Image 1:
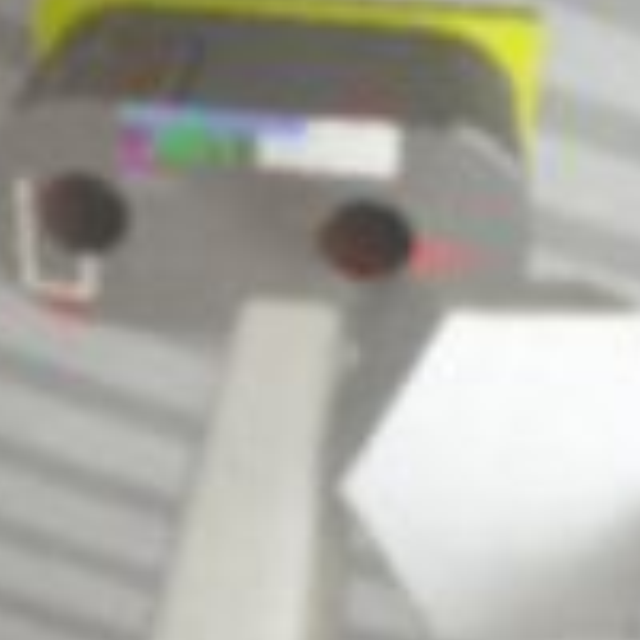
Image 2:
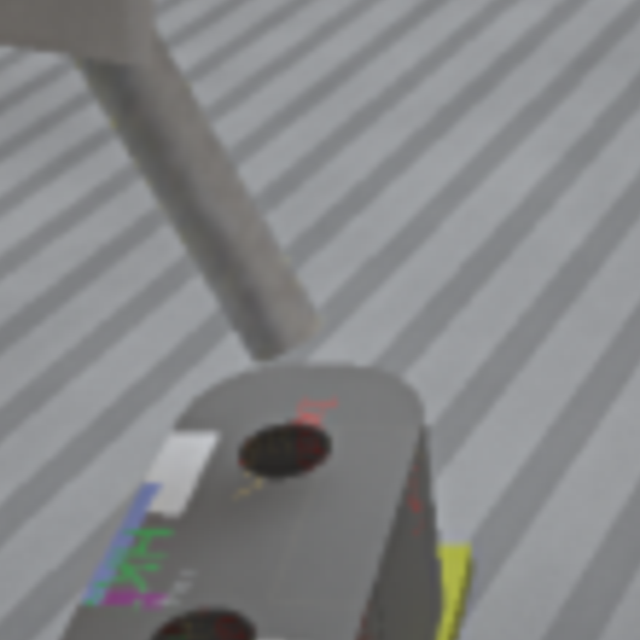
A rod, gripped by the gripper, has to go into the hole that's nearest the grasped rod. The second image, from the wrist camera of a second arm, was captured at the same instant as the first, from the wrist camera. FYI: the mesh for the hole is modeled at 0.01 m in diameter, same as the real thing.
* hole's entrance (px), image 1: (366, 241)
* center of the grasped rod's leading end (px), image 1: (389, 318)
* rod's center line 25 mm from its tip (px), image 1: (436, 370)
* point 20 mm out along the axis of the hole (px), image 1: (356, 355)
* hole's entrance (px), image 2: (285, 450)
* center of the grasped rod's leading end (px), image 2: (288, 341)
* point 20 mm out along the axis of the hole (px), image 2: (254, 281)
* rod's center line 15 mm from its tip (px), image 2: (211, 209)
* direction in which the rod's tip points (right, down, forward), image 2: [0.46, 0.81, 0.37]
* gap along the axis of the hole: 11.5 mm
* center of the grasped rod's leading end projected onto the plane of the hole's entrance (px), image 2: (305, 435)
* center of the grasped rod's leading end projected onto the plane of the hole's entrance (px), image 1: (393, 255)

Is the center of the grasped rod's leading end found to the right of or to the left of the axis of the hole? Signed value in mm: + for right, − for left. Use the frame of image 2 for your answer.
2.3

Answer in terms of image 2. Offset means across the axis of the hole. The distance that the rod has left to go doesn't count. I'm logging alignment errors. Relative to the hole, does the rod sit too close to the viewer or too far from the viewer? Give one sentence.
It sits too far from the viewer.

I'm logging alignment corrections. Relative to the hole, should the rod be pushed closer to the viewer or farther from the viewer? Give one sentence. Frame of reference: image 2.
It should be pushed closer to the viewer.

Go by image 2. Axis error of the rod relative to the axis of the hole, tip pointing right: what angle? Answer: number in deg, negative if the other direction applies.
20

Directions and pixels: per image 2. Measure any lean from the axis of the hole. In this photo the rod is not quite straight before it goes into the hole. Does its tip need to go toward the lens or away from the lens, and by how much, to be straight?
Away from the lens, 18°

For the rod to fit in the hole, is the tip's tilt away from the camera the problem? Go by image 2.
No

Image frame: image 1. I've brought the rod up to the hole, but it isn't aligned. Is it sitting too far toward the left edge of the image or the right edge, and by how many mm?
The right edge, 2.8 mm

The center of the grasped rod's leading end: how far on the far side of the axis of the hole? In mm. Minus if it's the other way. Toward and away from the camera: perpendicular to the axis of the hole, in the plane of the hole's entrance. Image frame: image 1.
1.4
